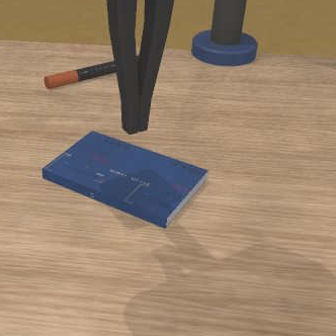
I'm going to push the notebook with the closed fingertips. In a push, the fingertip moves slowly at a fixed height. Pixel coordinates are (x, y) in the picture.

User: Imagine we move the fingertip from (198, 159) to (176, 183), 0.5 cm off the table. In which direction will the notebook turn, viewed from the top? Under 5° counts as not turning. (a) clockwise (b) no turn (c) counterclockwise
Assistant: a
